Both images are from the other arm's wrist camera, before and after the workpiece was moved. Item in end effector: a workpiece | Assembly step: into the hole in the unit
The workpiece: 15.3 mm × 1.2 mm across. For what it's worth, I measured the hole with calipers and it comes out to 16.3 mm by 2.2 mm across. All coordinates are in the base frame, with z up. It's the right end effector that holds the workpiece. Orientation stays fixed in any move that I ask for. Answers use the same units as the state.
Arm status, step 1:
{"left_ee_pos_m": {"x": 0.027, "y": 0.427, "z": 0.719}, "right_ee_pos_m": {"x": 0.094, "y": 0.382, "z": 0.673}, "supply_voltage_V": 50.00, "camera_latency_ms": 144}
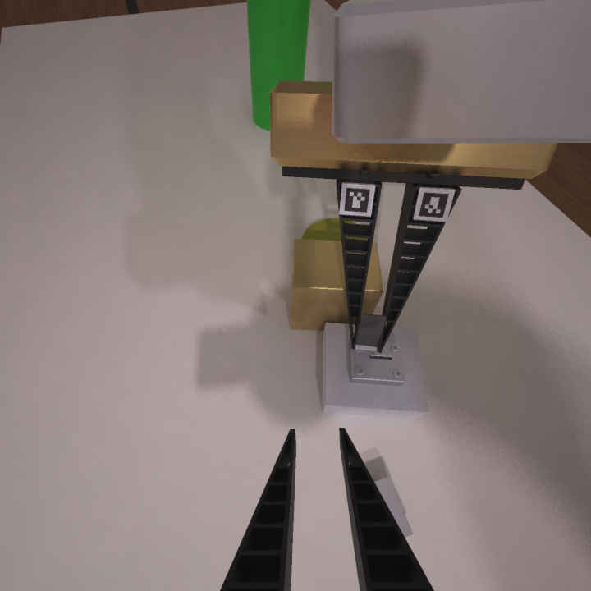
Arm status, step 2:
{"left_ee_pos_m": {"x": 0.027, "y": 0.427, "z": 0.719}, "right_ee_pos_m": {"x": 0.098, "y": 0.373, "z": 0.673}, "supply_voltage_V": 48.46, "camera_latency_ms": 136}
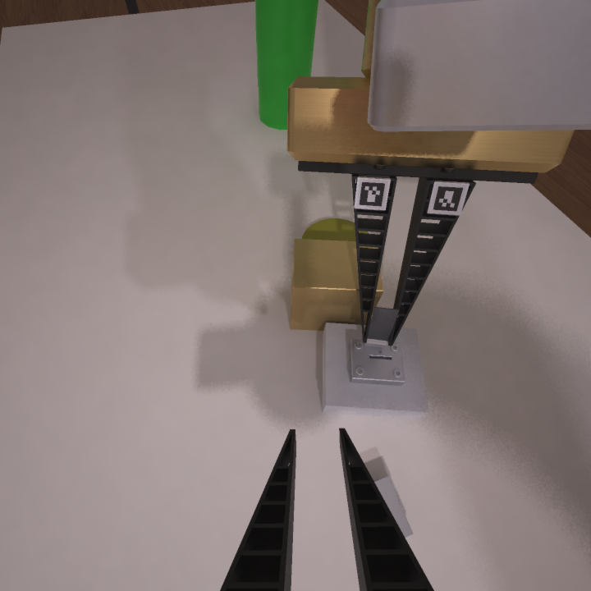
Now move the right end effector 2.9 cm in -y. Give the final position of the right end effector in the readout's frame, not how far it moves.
{"x": 0.098, "y": 0.344, "z": 0.673}
